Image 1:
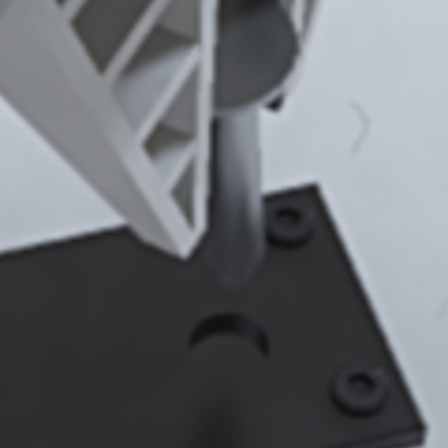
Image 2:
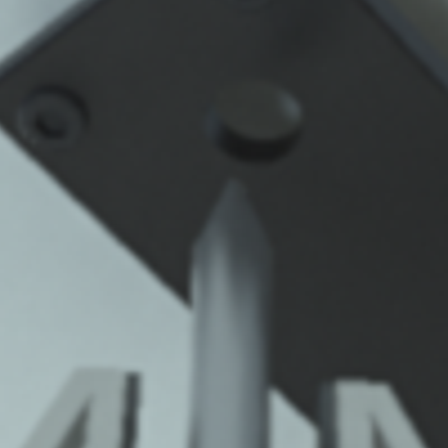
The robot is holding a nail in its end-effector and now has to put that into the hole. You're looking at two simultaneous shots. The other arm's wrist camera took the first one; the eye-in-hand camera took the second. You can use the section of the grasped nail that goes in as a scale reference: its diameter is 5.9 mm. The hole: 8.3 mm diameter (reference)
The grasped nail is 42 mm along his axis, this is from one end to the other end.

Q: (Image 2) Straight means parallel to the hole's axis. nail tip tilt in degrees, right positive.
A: -9
